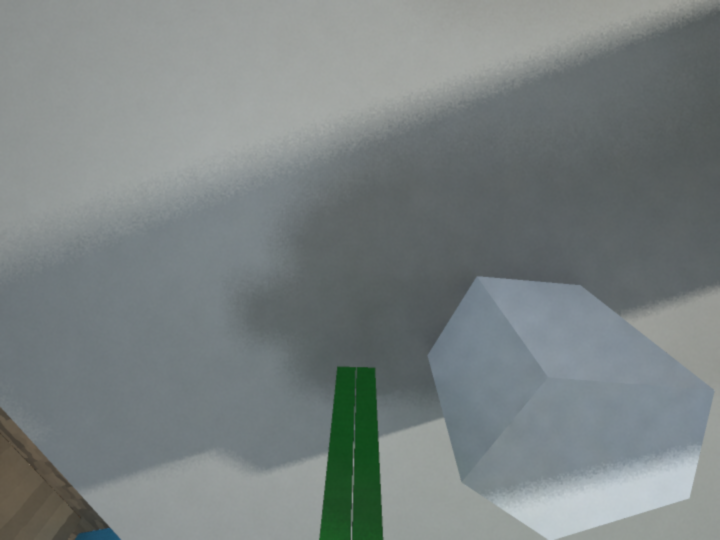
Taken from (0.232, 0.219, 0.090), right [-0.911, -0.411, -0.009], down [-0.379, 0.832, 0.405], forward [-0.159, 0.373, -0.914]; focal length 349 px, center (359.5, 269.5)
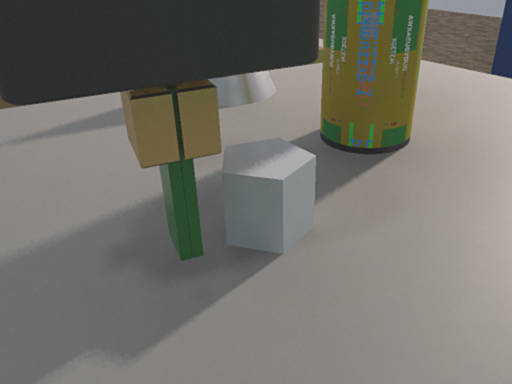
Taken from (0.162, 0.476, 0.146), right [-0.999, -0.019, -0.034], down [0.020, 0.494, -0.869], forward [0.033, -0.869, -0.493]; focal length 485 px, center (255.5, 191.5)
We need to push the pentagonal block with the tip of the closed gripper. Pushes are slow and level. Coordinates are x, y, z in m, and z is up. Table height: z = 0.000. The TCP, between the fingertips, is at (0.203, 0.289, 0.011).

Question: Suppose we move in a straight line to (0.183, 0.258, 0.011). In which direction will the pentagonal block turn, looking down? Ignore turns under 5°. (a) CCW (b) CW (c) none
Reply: b
